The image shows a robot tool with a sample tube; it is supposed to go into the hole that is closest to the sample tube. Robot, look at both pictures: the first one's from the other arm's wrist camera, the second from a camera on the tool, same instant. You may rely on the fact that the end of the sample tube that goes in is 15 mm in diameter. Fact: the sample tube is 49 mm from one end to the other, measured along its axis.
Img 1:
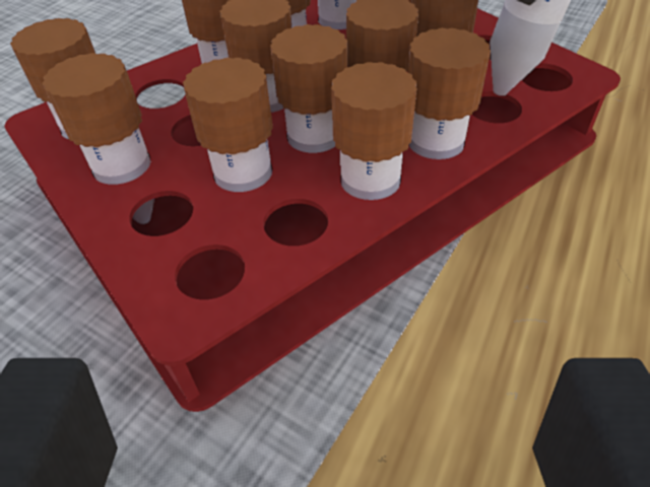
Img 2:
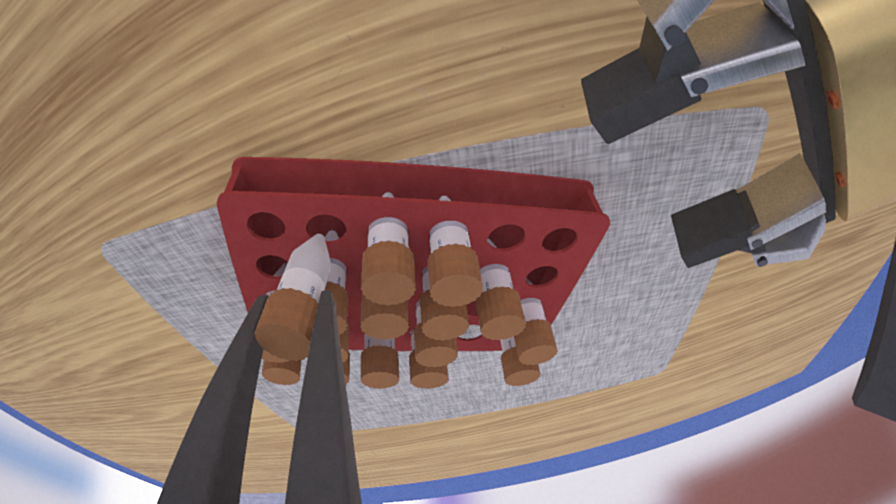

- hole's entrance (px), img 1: (494, 106)
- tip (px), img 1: (499, 91)
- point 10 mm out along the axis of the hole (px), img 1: (501, 76)
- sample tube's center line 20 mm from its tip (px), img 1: (526, 25)
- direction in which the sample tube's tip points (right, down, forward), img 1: [-0.12, 0.67, 0.74]
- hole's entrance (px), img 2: (326, 229)
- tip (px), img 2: (319, 237)
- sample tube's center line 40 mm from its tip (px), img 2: (291, 319)
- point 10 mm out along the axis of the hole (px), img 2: (323, 248)
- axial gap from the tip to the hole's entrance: 3.7 mm
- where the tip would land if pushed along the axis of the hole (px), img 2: (320, 230)
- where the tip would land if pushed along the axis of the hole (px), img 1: (497, 102)
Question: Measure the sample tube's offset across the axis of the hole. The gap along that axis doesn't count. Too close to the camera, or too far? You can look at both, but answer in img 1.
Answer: Too far.
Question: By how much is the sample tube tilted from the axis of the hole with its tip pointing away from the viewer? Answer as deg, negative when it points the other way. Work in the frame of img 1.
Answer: -4
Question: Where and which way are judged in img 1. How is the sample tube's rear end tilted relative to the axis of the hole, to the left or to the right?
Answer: right
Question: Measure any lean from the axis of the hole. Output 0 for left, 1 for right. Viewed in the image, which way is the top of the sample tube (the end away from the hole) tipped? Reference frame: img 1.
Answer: 1
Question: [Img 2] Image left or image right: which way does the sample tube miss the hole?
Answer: Image left
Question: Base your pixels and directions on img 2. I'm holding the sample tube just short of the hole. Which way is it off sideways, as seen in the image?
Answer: Left.
